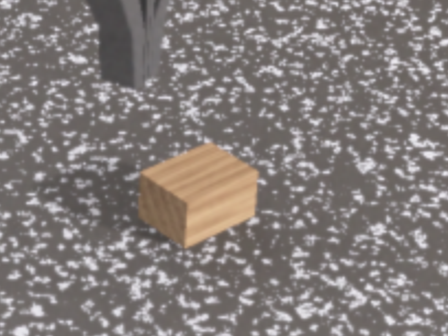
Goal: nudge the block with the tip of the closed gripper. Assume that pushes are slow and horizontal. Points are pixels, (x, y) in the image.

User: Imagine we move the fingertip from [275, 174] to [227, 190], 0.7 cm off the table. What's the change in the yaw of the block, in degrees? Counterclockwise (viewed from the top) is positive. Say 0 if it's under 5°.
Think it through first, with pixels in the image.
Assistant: In the image, it goes mostly left.
The center of mass is at [197, 194]. Projected to the push's height, it's at [197, 200].
The push's line passes through the center of mass.
Pushing left, through the center of mass, slides it with almost no turn.
Answer: 0
